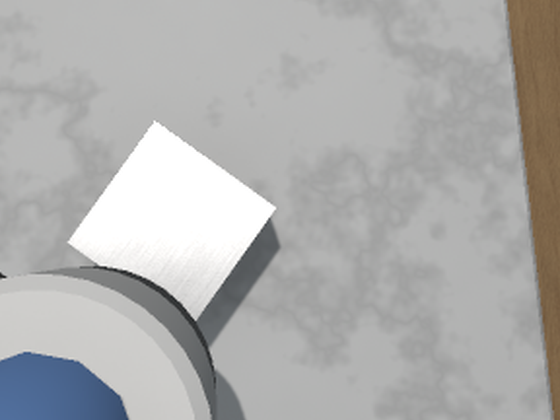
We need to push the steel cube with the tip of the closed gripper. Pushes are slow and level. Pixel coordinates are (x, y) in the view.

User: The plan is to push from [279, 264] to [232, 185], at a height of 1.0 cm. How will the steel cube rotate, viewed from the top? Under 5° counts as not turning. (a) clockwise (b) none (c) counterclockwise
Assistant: c
